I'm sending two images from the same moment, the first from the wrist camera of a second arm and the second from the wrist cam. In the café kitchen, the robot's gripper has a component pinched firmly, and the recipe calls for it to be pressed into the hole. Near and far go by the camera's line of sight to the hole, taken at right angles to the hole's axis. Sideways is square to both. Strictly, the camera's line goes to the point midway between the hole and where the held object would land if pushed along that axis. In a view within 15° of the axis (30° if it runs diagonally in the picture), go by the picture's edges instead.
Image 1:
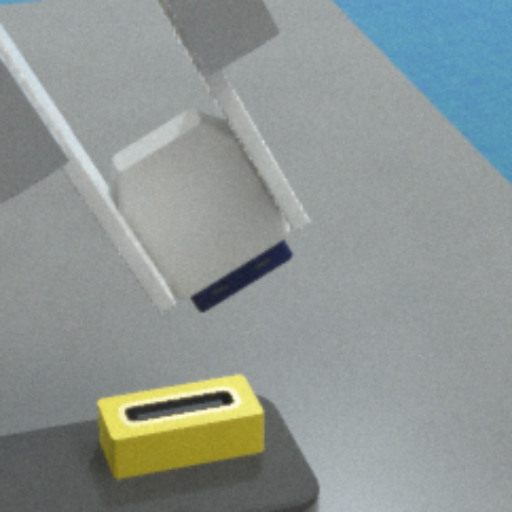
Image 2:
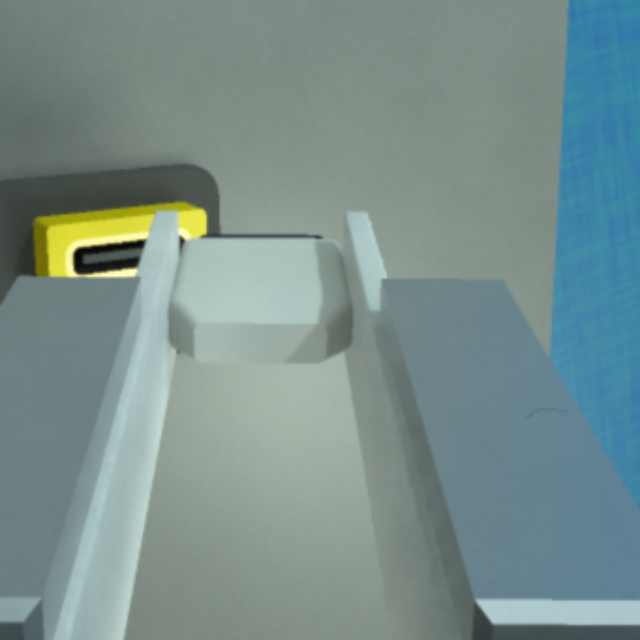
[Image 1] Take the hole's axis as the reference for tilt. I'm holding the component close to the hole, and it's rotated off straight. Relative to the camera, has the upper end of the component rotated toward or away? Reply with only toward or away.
toward
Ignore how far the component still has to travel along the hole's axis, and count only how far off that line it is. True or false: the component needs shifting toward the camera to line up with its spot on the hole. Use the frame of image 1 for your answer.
True
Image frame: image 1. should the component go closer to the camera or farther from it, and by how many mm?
closer to the camera, 8 mm
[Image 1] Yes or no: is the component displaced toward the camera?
No
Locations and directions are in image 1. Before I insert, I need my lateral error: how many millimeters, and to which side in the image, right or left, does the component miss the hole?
13 mm, right
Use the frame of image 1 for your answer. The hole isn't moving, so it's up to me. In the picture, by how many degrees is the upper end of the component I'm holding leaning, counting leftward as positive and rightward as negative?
24.1°
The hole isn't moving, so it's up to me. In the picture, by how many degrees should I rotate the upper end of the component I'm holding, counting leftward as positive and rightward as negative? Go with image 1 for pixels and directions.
-24.1°
